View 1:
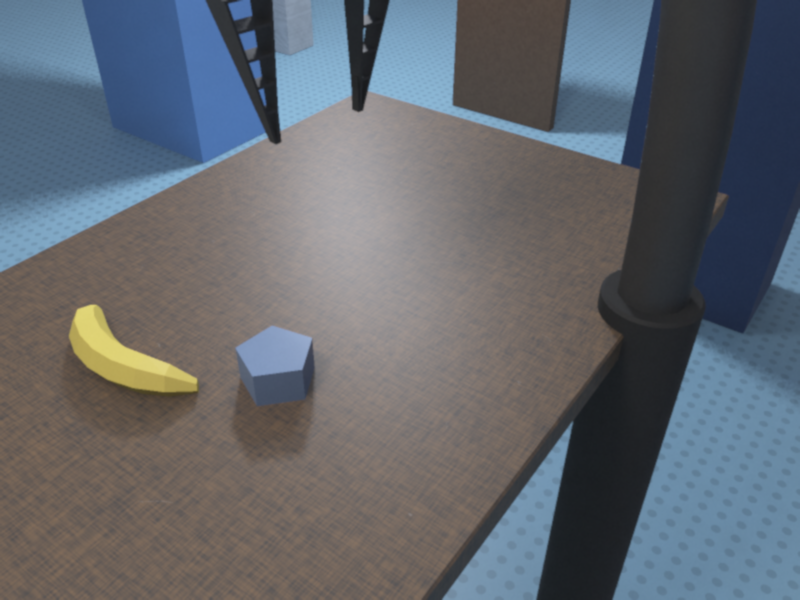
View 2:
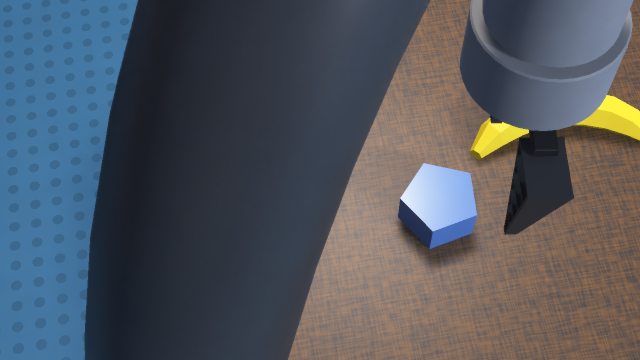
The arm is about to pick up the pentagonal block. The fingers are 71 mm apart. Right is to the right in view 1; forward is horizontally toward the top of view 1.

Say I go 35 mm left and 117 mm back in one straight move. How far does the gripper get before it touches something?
All the way
